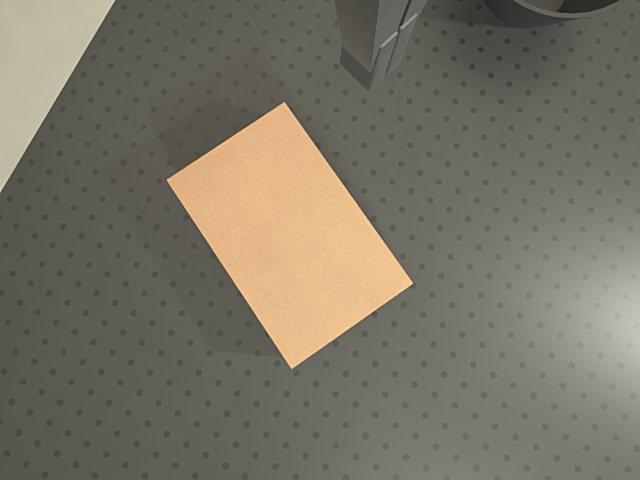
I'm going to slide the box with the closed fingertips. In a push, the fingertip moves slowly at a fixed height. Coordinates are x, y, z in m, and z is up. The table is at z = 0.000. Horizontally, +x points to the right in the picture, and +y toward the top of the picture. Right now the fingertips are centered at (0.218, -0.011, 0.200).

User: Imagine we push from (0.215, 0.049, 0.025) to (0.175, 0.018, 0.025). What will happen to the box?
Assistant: It slides, and turns counterclockwise by about 15° (seen from above).
